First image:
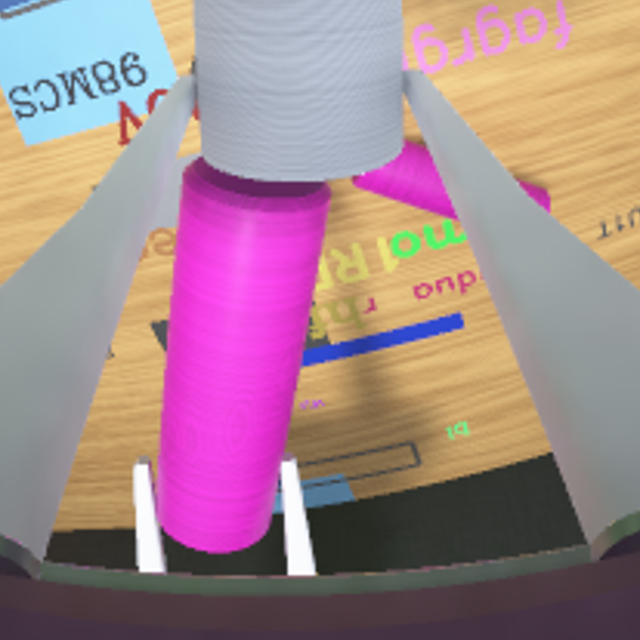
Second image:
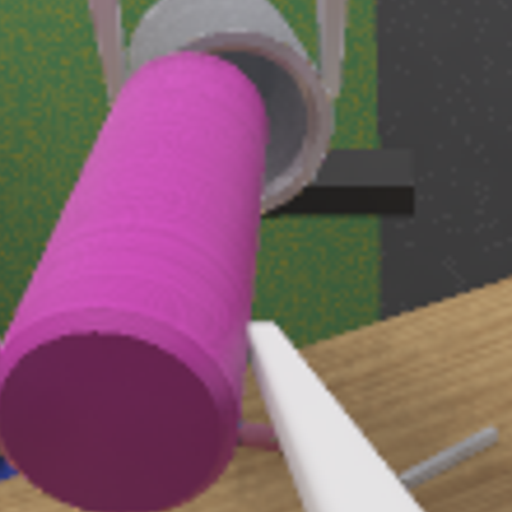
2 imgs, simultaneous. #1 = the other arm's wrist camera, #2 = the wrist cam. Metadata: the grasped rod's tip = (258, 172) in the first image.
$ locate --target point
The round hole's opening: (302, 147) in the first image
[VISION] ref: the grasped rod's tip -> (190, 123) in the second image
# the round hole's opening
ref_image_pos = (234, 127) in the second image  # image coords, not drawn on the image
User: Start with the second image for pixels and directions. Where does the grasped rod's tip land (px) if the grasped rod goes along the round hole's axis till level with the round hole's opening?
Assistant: (189, 116)

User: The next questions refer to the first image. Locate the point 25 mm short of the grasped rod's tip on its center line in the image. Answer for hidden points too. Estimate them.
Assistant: (244, 275)

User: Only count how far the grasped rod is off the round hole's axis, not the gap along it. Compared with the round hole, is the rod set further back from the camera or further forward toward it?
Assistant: Further forward

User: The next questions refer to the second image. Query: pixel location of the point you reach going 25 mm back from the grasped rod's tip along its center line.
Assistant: (177, 170)

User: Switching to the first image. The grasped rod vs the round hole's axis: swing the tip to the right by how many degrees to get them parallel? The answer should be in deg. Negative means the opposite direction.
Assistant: -10

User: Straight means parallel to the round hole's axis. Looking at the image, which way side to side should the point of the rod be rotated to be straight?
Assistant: Left

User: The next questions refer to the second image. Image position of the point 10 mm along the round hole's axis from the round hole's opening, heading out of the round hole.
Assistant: (239, 143)

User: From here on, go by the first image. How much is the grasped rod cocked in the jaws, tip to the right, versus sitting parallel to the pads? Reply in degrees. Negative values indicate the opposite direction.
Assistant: 10

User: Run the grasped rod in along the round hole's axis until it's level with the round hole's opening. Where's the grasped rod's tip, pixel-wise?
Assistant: (257, 153)

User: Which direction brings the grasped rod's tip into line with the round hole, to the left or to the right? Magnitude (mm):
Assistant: 9.3 mm right

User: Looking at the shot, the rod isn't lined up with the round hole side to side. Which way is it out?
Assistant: Left

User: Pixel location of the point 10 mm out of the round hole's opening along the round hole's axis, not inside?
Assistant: (303, 190)

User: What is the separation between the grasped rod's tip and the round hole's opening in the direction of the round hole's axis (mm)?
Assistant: 4.2

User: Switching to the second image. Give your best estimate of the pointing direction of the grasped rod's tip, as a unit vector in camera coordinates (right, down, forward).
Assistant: [0.14, -0.45, 0.88]

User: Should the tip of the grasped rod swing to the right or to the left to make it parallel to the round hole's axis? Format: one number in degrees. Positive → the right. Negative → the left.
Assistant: -10

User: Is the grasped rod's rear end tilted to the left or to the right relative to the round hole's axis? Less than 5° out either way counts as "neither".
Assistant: left
